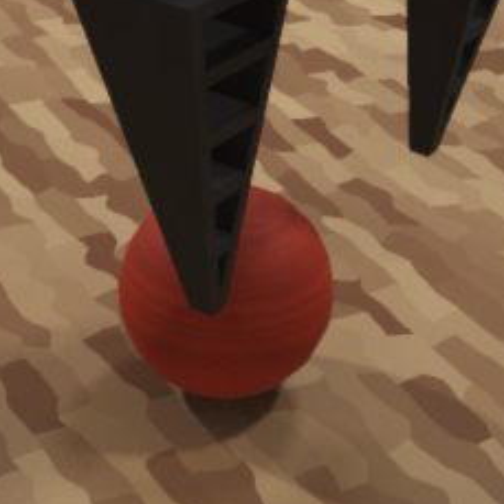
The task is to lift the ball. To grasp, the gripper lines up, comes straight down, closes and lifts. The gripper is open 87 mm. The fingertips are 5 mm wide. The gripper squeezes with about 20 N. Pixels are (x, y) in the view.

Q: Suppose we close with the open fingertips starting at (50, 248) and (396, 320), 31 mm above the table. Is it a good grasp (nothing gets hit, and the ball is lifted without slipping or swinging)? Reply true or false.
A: true
